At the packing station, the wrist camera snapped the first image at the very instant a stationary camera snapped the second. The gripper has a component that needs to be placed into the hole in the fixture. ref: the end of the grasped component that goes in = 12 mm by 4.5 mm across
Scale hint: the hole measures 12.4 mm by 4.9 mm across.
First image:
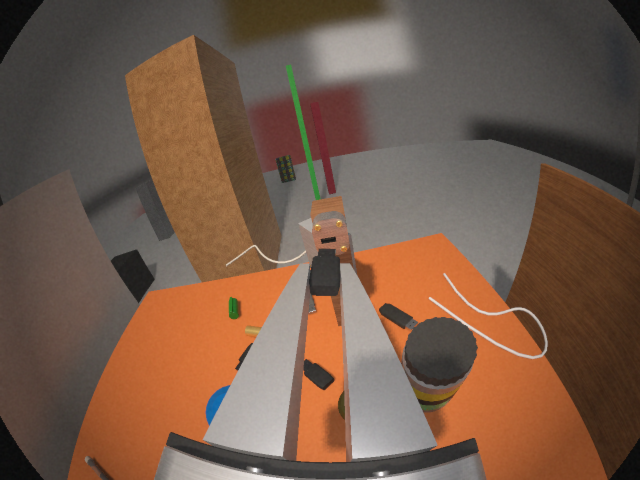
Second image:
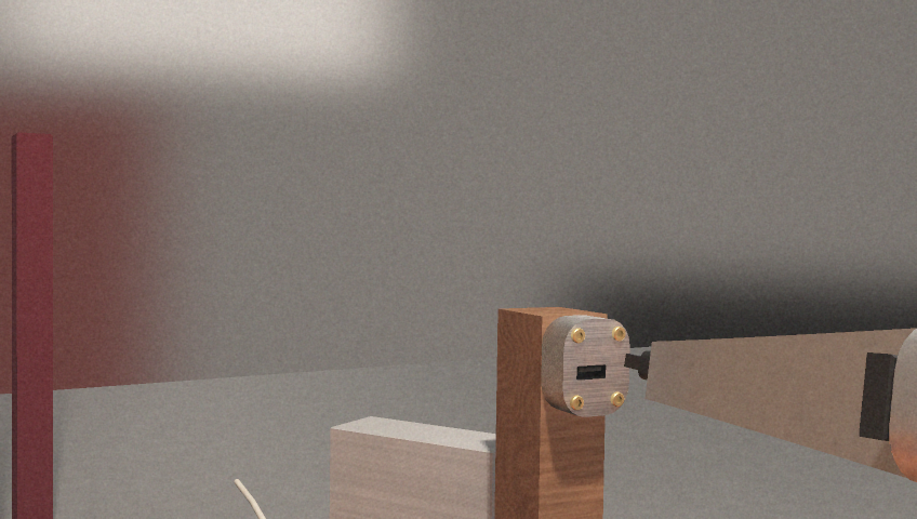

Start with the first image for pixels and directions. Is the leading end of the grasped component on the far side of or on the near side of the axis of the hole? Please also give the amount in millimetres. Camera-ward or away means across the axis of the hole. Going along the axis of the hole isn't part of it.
near side, 7.1 mm
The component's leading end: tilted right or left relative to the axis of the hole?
right
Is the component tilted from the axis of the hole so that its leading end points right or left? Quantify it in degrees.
right, 2.9°
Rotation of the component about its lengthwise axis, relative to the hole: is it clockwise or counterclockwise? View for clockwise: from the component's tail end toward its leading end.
clockwise
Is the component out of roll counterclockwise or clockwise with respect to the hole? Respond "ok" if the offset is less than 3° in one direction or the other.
clockwise
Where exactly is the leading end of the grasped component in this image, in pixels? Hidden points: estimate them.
[327, 251]
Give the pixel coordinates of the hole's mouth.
[328, 240]
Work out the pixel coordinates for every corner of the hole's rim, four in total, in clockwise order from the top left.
[320, 238], [335, 236], [336, 241], [321, 244]
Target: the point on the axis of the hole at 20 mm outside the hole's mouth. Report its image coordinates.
[328, 253]
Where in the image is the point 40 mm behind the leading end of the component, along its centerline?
[323, 290]
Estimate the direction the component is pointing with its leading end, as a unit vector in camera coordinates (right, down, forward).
[0.05, -0.52, 0.85]
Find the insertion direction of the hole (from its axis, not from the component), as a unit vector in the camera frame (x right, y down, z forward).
[0.00, -0.51, 0.86]
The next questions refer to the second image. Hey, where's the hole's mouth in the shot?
[591, 372]
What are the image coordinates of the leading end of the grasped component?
[639, 362]
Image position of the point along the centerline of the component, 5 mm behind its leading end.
[648, 364]
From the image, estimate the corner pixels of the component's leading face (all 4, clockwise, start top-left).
[625, 353], [655, 357], [653, 371], [623, 366]
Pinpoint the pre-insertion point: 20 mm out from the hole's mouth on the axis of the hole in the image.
[625, 380]
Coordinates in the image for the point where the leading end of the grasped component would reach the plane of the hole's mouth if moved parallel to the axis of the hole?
[592, 352]
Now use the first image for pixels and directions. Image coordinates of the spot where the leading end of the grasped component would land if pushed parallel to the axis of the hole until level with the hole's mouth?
[327, 232]
